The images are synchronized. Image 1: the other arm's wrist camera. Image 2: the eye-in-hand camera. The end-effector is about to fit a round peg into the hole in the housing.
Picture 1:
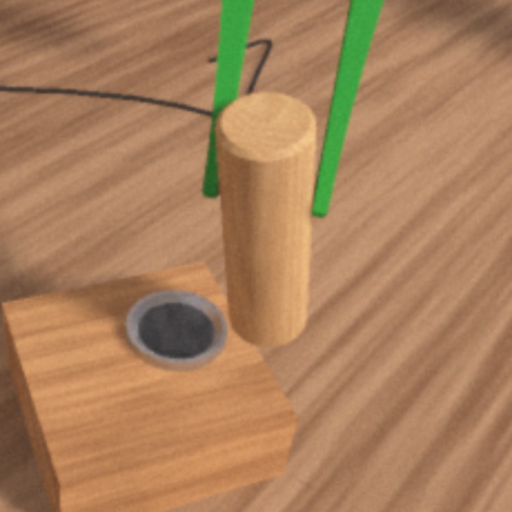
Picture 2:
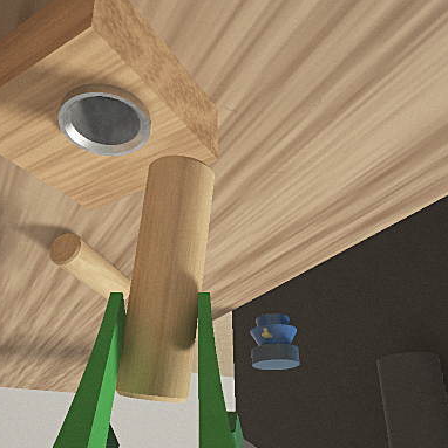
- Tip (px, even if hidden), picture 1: (267, 316)
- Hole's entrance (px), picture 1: (176, 324)
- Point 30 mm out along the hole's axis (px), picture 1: (184, 244)
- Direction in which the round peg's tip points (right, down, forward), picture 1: [0.09, 0.66, 0.75]
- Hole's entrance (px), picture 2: (105, 127)
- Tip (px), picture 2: (182, 168)
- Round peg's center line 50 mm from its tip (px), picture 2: (160, 327)
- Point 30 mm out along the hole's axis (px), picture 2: (96, 207)
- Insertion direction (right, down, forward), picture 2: [0.00, -0.91, 0.41]
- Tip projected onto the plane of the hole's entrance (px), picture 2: (182, 135)
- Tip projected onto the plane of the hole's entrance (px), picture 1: (260, 351)
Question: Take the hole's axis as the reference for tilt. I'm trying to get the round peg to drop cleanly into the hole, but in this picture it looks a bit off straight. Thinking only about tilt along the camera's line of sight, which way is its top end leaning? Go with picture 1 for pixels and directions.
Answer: Toward the camera
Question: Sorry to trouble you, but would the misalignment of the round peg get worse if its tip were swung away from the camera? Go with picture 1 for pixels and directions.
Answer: Yes
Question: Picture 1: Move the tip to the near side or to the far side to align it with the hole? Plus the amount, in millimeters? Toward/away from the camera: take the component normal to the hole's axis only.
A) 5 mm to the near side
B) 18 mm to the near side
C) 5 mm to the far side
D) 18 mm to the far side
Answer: C
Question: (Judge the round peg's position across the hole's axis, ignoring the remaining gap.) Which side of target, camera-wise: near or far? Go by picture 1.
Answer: Near.
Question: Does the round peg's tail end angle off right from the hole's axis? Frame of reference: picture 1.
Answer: No
